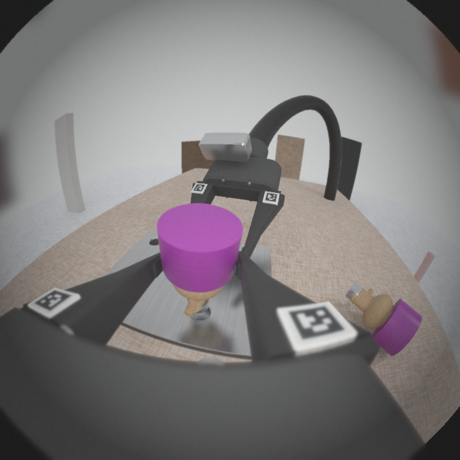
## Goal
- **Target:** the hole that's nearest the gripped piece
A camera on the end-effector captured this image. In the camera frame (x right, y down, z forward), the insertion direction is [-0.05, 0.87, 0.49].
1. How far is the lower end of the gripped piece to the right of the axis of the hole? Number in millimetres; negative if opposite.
-0.7

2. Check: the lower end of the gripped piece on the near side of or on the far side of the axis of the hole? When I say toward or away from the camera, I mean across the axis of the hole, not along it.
Far side

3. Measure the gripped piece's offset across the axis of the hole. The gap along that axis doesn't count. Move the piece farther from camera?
No

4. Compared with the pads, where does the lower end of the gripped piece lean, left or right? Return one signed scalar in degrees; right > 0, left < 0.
-8

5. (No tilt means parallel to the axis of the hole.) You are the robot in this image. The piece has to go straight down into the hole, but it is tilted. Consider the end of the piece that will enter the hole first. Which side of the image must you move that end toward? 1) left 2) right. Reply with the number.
2

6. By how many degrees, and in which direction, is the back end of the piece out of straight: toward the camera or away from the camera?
6°, toward the camera

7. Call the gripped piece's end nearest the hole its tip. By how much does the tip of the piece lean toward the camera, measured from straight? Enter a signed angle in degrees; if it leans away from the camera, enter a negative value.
-6°

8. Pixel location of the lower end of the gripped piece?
(198, 304)

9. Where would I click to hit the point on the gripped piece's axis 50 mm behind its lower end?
(198, 268)

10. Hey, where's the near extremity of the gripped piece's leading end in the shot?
(199, 313)

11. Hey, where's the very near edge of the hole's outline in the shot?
(200, 320)

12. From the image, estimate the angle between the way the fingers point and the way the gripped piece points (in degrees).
65°

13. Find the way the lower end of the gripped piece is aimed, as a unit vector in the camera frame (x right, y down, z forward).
[-0.13, 0.82, 0.56]

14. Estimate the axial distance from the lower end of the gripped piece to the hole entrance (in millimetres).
6.8 mm

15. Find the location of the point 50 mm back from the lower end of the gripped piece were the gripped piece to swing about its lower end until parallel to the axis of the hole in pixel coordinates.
(193, 264)

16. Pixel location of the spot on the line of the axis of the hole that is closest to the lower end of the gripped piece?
(199, 307)

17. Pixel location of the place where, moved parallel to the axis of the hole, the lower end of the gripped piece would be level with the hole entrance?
(198, 308)
